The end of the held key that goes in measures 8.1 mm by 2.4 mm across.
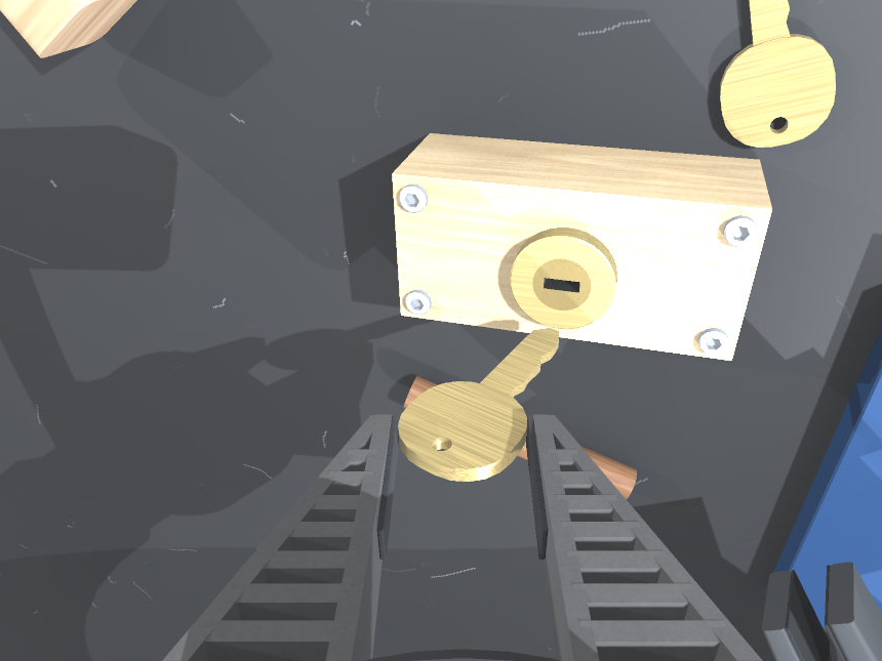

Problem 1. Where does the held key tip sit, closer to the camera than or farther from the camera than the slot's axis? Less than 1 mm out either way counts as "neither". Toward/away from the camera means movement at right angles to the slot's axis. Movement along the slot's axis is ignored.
farther
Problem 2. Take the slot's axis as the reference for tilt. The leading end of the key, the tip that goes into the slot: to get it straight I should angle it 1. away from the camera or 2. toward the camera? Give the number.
1
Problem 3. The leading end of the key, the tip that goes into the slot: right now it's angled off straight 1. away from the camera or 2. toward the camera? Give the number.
2
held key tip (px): (553, 333)
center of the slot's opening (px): (561, 285)
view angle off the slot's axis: 30 deg
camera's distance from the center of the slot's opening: 17.1 cm
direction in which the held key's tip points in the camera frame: [0.55, -0.50, 0.66]
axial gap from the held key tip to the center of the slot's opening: 8.1 mm
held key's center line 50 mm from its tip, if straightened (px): (513, 480)
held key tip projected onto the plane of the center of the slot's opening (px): (558, 316)
